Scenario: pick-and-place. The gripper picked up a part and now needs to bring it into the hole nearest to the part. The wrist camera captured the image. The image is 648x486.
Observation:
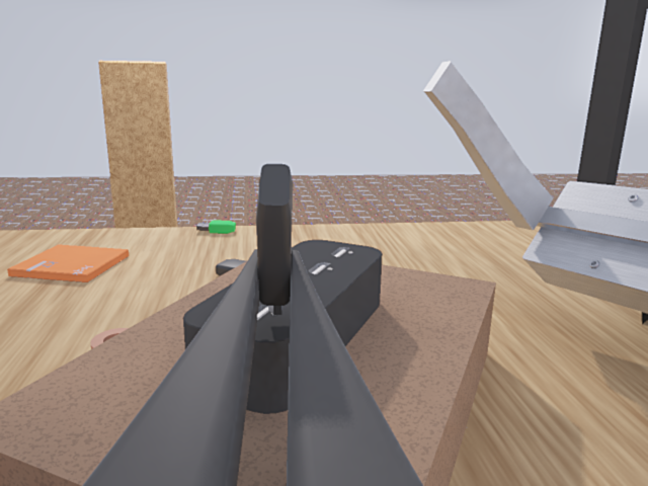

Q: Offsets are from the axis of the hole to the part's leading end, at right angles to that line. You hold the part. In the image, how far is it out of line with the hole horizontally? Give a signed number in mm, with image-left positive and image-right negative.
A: -5.1 mm

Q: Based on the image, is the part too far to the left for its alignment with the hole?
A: No

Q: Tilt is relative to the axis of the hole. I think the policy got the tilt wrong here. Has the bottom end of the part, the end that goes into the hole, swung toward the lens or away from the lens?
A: away

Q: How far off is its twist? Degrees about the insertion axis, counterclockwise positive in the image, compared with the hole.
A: +26

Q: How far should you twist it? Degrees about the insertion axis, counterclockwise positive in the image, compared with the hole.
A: -26

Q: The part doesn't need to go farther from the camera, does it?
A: Yes, it does.

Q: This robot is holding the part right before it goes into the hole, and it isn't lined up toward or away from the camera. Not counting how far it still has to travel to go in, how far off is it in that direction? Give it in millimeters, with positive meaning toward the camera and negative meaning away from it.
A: +2.0 mm

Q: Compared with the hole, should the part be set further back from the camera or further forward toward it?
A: Further back
